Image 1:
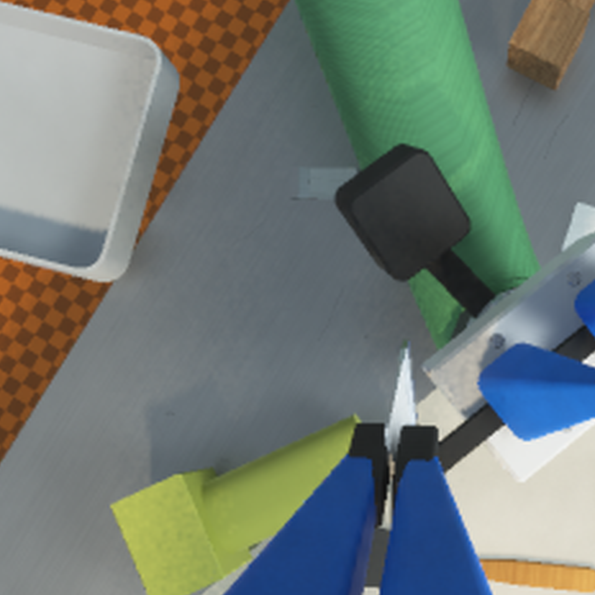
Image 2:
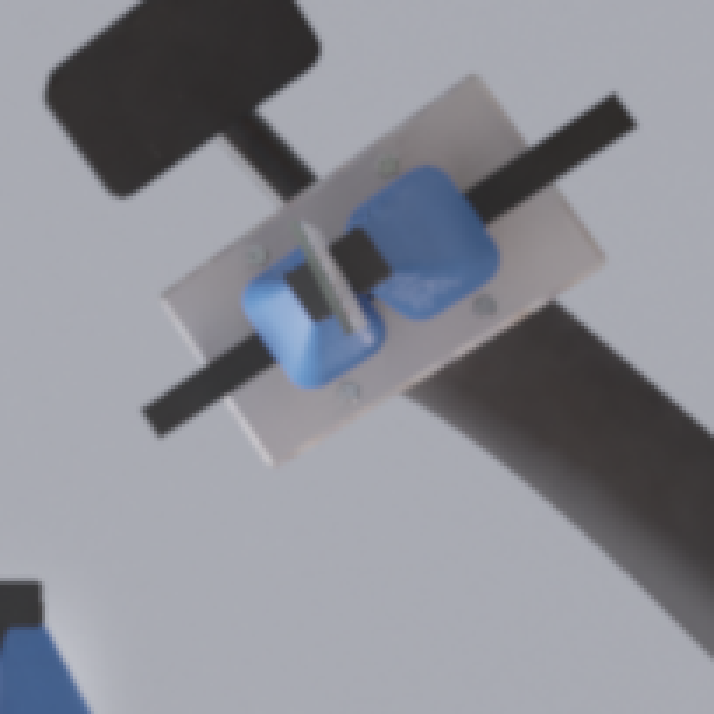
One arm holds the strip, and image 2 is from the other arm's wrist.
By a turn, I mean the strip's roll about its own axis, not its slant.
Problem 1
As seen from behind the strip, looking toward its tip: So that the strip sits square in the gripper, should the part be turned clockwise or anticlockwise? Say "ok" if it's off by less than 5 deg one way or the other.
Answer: clockwise
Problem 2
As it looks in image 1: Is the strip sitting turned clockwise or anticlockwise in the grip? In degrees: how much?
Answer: anticlockwise, 6.9 deg
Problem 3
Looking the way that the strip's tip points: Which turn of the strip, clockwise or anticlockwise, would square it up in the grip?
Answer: clockwise
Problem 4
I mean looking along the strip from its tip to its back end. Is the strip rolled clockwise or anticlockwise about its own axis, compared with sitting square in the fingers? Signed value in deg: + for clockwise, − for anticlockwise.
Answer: 6.9
